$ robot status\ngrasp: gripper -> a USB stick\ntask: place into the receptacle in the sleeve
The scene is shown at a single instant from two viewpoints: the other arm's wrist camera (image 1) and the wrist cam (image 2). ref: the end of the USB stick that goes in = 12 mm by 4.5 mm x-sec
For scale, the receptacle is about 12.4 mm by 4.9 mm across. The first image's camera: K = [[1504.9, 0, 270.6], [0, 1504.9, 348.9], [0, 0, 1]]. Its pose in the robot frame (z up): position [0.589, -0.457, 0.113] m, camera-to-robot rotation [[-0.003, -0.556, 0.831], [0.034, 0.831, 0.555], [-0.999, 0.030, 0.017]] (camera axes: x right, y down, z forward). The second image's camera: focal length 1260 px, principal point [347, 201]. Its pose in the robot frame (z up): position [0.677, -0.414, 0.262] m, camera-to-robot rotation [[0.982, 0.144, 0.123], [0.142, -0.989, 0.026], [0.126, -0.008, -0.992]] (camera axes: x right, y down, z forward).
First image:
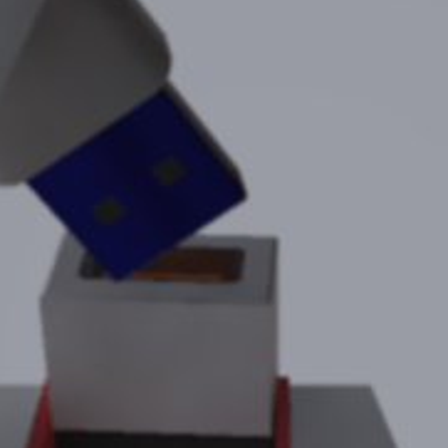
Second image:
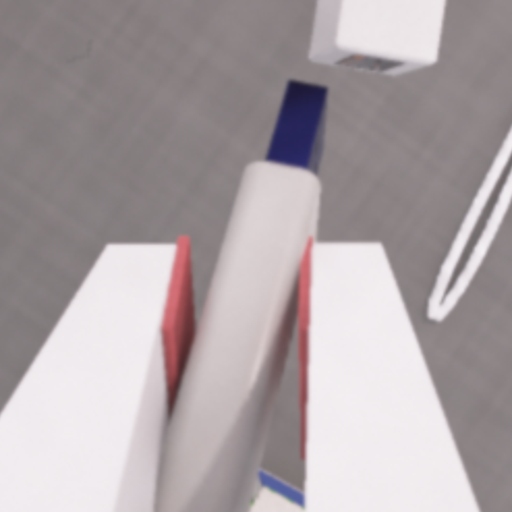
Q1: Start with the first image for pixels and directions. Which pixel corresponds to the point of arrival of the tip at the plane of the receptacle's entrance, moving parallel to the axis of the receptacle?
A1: [182, 301]
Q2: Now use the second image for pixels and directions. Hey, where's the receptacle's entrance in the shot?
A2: [368, 63]
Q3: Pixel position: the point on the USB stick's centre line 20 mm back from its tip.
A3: [265, 266]
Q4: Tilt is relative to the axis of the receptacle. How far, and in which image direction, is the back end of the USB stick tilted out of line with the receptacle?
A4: 5° to the left
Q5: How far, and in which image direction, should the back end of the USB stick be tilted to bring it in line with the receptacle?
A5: 5° to the right
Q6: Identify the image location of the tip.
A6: [306, 114]
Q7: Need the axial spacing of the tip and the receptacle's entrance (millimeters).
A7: 6.5 mm
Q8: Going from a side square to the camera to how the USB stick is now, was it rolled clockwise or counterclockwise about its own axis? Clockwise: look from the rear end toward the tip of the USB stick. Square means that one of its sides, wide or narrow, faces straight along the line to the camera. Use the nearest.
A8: counterclockwise
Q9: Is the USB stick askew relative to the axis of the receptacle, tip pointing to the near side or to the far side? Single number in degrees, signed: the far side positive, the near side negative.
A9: +32
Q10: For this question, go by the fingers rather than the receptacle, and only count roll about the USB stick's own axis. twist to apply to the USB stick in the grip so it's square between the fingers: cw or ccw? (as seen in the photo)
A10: ccw
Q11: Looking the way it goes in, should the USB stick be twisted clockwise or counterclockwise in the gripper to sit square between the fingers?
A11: It should be twisted counterclockwise in the gripper.
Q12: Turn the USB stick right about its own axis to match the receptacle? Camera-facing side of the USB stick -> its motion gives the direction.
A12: yes
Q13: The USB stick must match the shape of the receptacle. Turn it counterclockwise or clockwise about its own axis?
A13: clockwise
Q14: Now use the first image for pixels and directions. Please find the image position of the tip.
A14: [179, 227]
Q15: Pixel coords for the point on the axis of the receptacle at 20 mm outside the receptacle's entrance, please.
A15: [150, 27]
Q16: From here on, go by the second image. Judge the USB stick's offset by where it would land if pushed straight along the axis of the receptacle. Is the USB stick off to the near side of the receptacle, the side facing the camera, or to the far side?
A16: far
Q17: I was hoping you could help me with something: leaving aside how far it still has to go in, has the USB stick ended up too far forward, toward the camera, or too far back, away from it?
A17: back
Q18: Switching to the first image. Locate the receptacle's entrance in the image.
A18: [162, 263]
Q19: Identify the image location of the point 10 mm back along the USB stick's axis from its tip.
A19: [100, 133]
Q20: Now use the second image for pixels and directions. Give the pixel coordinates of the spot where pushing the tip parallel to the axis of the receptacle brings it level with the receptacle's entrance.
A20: [315, 56]
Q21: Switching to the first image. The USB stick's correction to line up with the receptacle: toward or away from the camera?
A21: Away
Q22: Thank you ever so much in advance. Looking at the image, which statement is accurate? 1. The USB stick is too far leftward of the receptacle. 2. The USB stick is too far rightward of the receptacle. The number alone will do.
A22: 2
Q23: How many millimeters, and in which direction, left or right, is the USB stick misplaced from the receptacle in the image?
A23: 1.4 mm, right
